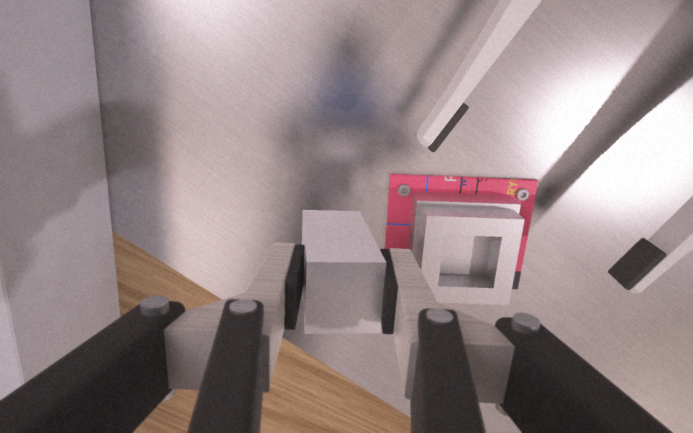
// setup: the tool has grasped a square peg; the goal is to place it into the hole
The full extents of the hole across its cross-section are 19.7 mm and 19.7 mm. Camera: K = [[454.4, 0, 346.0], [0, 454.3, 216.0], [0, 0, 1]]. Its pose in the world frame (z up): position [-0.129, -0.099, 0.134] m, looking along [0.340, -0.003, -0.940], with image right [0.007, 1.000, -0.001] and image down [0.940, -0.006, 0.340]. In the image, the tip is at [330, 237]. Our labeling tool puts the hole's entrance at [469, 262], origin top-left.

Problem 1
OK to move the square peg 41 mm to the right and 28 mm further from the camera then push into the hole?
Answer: No. Swing the square peg's tail end 7 deg to the left, pivoting on its tip. Then make that move, and push it straight in.

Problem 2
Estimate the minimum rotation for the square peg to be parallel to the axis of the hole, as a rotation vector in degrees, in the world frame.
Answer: [7, 3, 0]

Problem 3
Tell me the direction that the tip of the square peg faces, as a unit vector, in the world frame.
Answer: [0.06, -0.11, -0.99]

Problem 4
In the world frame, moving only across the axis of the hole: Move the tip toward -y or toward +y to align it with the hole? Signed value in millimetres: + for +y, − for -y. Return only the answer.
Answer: 47

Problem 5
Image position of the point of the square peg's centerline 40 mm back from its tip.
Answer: [344, 295]

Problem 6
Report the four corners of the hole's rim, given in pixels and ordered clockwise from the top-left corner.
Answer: [444, 234], [502, 236], [493, 288], [437, 286]

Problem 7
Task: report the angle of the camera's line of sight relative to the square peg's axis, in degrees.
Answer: 20 deg

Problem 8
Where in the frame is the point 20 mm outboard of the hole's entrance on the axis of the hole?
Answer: [486, 290]

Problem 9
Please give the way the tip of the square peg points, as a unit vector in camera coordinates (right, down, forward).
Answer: [-0.11, -0.28, 0.95]

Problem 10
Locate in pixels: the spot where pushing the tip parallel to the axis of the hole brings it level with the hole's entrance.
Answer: [331, 222]
